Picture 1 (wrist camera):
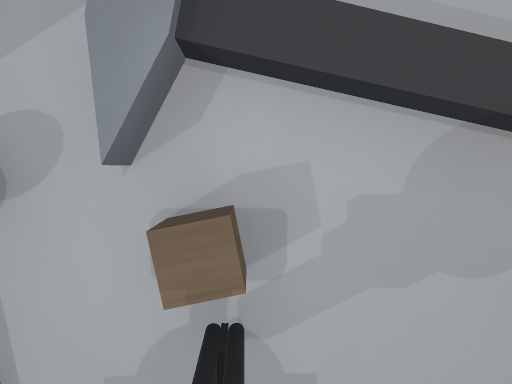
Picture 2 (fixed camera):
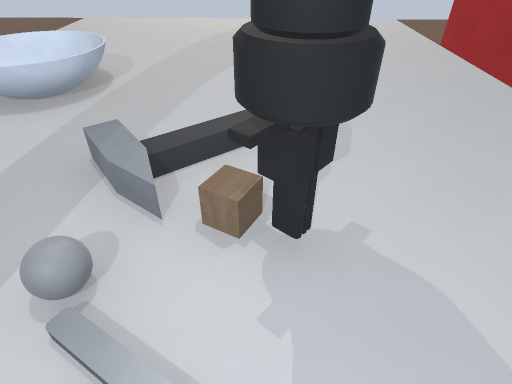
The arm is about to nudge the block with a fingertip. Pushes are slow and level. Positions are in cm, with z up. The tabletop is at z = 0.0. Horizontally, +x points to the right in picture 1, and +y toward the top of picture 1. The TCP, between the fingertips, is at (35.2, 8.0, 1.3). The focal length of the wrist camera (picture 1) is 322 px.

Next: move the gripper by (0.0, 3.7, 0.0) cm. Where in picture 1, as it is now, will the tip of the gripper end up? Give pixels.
(224, 267)

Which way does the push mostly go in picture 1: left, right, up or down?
up

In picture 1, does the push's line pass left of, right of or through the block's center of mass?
Right of it

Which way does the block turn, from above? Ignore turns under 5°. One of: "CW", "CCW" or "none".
CCW

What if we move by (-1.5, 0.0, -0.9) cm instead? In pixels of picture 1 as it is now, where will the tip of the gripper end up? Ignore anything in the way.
(196, 336)

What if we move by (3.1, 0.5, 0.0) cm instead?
(293, 335)

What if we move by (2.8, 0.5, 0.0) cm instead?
(287, 335)

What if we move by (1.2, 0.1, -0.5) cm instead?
(251, 338)
